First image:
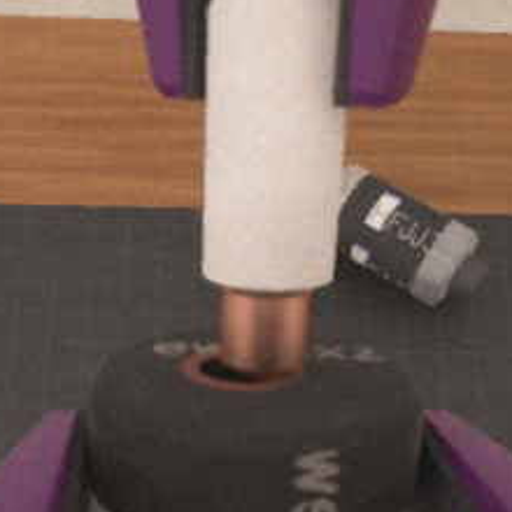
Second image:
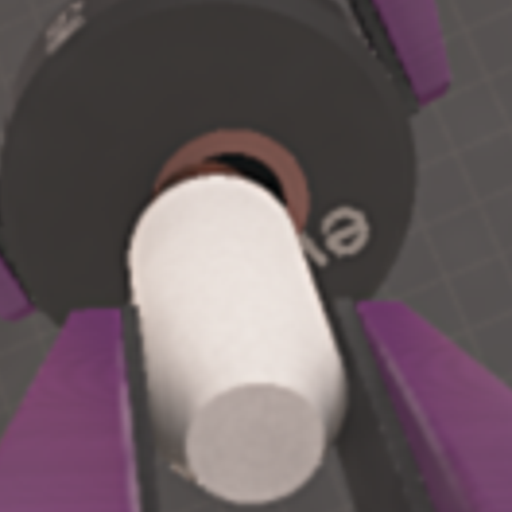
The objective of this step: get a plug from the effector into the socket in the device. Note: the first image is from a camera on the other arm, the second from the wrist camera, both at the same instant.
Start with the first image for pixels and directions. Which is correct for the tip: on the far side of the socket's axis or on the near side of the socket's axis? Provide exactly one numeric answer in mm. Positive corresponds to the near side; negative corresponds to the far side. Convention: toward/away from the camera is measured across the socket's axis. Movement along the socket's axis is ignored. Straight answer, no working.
1

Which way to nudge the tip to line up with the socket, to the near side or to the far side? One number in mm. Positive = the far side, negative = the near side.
1

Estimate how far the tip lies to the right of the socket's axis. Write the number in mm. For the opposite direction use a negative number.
3

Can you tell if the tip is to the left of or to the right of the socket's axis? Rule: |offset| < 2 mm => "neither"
Right

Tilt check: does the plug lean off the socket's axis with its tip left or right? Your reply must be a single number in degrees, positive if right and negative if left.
0

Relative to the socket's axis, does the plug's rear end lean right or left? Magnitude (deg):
0°
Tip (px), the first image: (262, 370)
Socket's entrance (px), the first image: (242, 368)
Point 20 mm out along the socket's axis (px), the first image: (248, 230)
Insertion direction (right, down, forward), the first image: [-0.02, 0.90, 0.43]
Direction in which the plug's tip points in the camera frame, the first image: [-0.02, 0.90, 0.43]
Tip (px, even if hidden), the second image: (203, 208)
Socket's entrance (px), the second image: (229, 206)
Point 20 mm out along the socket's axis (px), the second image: (248, 277)
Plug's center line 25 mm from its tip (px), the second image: (223, 300)
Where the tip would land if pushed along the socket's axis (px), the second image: (203, 207)
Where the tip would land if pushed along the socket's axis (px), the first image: (262, 372)

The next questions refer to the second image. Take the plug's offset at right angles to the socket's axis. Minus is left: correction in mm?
3 mm

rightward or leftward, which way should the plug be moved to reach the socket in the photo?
rightward
